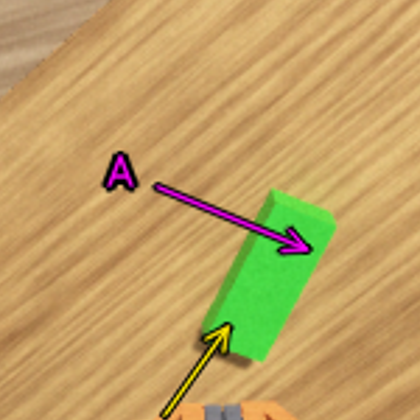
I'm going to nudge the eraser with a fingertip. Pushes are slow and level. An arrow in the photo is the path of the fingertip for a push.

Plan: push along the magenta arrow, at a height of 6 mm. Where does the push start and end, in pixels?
From (157, 186) to (306, 249)

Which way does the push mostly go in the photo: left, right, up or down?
right

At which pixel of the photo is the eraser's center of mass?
(267, 276)

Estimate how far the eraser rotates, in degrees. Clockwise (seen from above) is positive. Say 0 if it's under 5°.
49
